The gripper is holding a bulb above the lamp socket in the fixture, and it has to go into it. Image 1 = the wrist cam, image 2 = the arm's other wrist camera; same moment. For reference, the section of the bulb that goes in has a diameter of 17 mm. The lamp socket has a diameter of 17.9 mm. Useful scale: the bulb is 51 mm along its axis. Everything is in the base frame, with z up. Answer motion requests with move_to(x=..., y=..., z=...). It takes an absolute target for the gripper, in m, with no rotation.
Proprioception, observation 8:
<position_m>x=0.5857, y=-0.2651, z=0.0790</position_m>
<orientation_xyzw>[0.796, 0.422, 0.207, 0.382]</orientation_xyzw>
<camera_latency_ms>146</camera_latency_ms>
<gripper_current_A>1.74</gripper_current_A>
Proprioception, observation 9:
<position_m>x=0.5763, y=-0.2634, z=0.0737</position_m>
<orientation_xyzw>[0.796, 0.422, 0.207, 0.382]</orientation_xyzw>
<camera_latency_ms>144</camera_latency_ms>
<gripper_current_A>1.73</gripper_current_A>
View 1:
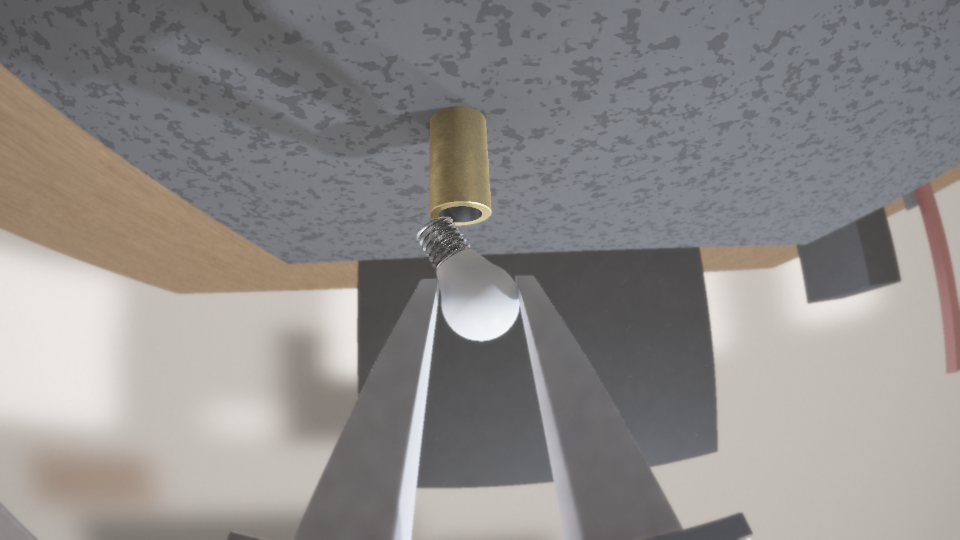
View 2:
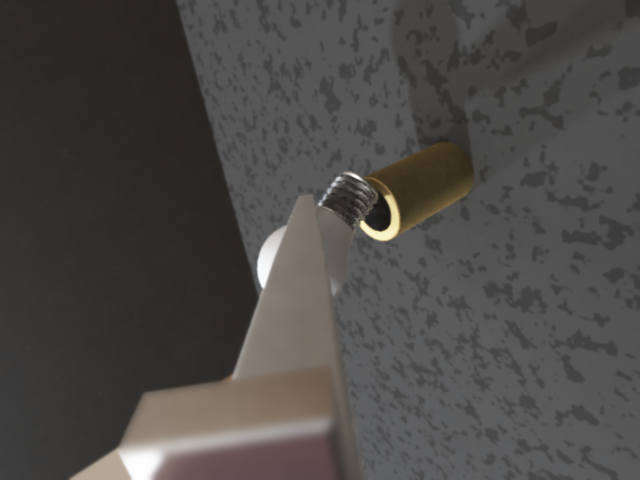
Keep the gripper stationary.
move_to(x=0.5763, y=-0.2634, z=0.0737)
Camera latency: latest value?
144 ms
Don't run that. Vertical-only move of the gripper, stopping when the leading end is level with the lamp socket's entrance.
move_to(x=0.5763, y=-0.2634, z=0.0687)
